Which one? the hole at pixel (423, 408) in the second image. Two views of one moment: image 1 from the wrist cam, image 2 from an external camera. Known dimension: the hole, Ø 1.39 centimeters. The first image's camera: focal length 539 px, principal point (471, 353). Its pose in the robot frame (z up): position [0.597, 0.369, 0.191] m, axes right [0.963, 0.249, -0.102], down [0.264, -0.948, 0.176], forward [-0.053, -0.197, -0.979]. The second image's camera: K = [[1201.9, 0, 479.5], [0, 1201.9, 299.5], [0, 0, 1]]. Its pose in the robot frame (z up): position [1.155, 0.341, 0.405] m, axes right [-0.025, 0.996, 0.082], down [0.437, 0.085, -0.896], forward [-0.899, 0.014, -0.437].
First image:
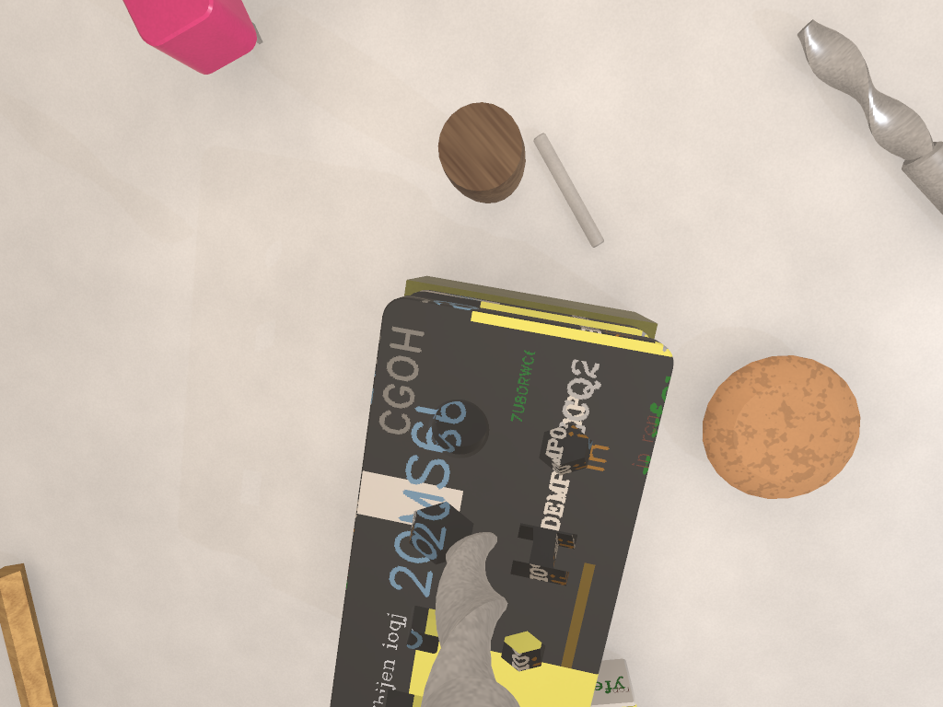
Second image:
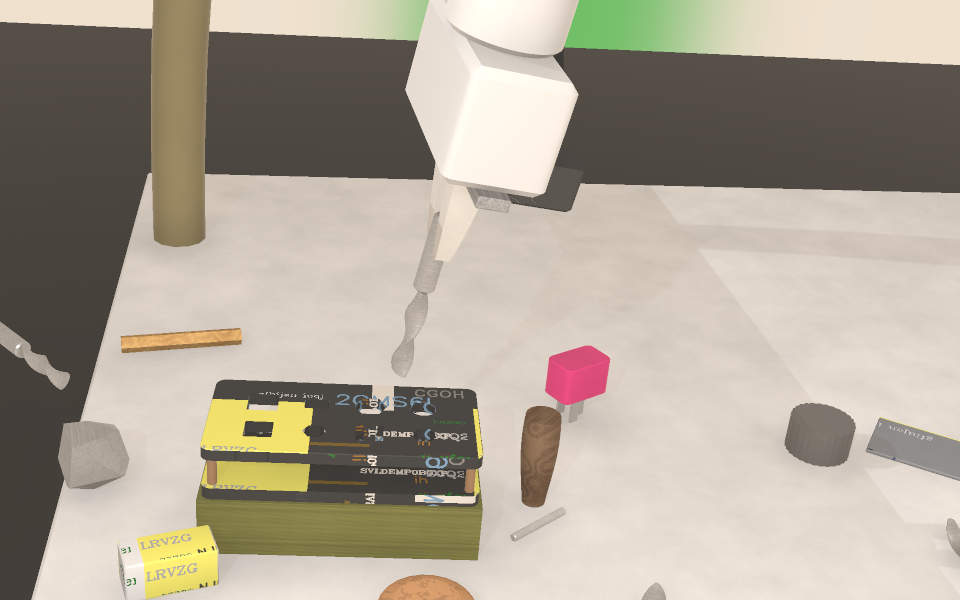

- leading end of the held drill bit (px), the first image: (471, 548)
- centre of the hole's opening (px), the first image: (458, 429)
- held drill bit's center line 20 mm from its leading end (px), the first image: (471, 591)
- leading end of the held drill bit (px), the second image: (398, 371)
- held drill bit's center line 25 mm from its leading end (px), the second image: (410, 332)
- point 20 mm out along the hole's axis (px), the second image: (425, 376)
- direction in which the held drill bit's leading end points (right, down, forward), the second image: [-0.28, 0.84, 0.47]
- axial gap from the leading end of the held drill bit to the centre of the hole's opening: 27.1 mm
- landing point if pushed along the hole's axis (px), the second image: (395, 415)
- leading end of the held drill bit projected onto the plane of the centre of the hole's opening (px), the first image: (482, 491)
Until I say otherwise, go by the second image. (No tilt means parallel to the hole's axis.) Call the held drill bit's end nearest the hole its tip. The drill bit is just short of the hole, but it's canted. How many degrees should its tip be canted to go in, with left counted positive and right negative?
-11.2°
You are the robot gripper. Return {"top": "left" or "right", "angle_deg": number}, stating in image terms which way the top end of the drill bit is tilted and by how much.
{"top": "right", "angle_deg": 11.2}
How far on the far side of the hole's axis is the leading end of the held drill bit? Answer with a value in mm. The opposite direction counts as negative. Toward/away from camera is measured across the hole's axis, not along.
-9.3
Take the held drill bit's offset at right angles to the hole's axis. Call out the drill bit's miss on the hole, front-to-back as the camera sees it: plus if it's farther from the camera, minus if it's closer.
-9.3 mm
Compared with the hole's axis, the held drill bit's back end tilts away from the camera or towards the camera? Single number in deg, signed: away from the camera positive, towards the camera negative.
-3.6
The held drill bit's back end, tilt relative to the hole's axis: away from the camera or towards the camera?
towards
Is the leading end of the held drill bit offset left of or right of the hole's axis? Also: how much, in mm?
14.6 mm left
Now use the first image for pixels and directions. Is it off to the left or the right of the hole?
right
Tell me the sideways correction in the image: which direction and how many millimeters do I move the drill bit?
Left, 10.0 mm
